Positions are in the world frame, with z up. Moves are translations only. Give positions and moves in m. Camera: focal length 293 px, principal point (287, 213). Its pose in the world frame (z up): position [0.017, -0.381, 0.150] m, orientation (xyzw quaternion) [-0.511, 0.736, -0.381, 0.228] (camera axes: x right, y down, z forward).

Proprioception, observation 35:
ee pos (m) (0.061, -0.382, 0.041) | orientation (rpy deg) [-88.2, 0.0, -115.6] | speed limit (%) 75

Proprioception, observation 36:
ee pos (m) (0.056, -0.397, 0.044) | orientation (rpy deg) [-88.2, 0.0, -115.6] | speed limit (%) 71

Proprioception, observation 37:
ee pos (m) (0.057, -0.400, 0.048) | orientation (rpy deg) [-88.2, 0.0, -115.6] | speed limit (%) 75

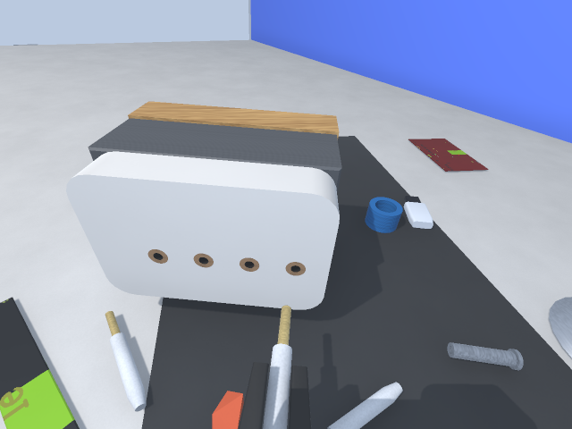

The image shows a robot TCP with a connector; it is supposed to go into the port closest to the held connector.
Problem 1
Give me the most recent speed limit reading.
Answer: 75%
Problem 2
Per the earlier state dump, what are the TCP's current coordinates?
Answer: (0.057, -0.400, 0.048)
